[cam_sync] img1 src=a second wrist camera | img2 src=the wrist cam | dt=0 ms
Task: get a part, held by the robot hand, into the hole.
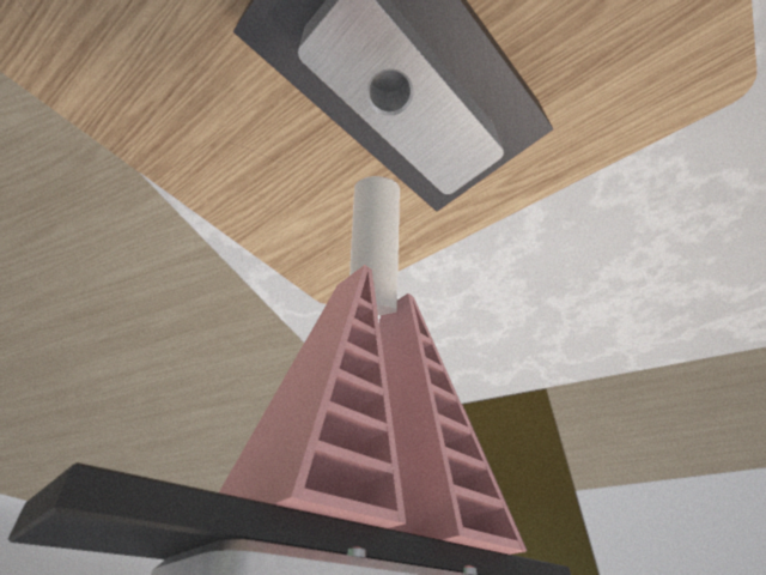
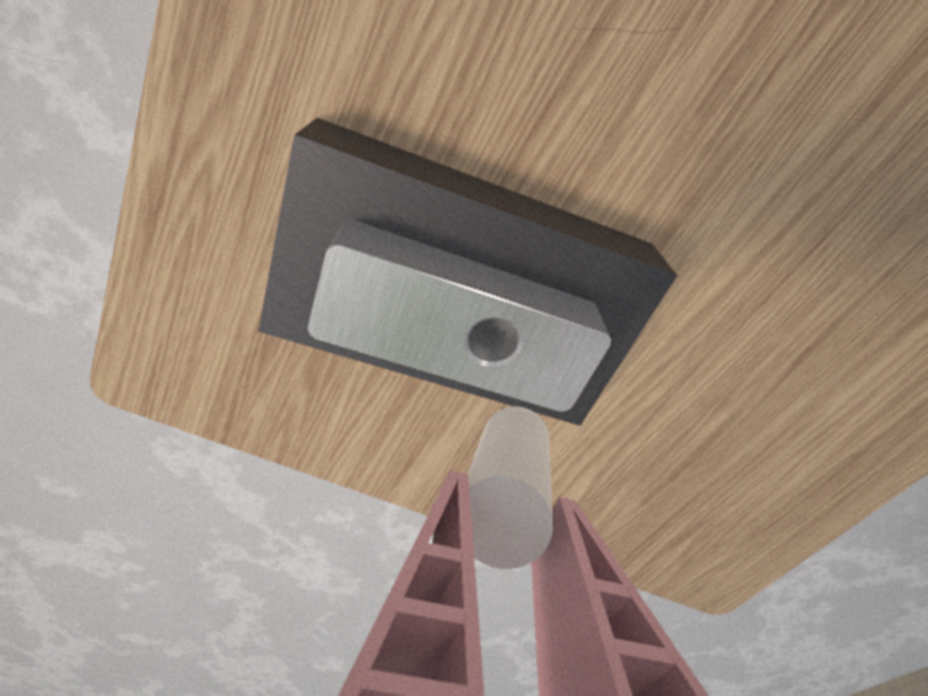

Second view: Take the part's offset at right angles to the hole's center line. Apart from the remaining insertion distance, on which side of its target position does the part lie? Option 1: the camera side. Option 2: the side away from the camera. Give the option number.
1
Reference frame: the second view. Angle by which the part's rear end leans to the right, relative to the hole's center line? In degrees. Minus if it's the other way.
-5.4
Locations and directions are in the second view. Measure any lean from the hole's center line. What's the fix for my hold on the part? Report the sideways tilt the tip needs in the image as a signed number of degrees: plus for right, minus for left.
-5.4°
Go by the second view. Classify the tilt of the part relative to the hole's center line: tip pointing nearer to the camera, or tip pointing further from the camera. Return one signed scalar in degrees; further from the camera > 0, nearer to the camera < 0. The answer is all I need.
25.3
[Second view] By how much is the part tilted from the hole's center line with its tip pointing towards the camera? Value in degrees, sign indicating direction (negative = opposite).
-25.3
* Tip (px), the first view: (377,186)
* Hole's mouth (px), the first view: (389,93)
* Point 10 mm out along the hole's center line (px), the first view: (390,104)
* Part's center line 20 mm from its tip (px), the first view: (375,238)
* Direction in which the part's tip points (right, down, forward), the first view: [0.03, -0.97, 0.26]
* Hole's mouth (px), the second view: (493,342)
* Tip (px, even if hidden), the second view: (516,437)
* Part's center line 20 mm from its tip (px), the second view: (511,466)
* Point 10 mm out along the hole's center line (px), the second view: (494,358)
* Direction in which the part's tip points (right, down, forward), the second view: [0.14, -0.14, 0.98]
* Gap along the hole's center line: 58.2 mm
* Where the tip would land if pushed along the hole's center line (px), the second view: (502,321)
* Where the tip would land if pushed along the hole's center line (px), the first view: (376,108)
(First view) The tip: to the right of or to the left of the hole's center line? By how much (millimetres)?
6.4 mm left
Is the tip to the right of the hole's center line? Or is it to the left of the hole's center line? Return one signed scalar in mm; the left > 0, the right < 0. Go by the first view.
6.4
